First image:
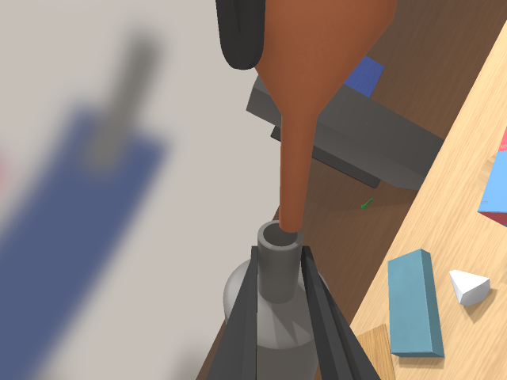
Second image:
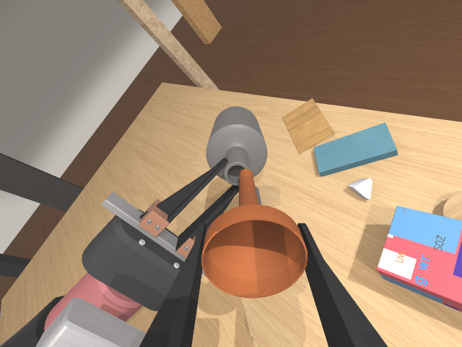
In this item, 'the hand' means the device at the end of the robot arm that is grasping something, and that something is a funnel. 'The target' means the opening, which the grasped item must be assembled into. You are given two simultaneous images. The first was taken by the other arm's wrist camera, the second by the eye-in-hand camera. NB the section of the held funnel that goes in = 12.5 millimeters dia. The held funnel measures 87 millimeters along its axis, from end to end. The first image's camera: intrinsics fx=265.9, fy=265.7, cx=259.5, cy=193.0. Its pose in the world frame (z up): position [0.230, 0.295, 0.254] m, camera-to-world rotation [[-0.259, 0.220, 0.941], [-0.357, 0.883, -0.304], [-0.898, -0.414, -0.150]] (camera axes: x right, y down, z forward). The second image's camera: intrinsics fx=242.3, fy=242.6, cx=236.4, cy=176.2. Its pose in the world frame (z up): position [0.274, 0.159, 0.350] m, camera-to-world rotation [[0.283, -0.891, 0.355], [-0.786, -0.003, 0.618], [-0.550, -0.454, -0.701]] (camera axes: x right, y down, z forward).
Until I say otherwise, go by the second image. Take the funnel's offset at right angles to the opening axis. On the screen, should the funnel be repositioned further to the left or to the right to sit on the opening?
It should be repositioned further to the left.
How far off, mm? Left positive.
-6.7 mm
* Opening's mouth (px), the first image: [280, 233]
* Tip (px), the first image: [290, 225]
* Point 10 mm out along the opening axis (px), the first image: [281, 216]
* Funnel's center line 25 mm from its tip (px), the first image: [294, 177]
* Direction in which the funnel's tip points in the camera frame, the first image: [0.00, 0.83, 0.56]
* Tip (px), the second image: [245, 174]
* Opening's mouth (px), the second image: [237, 174]
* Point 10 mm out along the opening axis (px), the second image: [237, 180]
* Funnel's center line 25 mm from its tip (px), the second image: [247, 191]
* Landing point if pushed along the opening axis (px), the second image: [245, 174]
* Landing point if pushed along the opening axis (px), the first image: [290, 226]
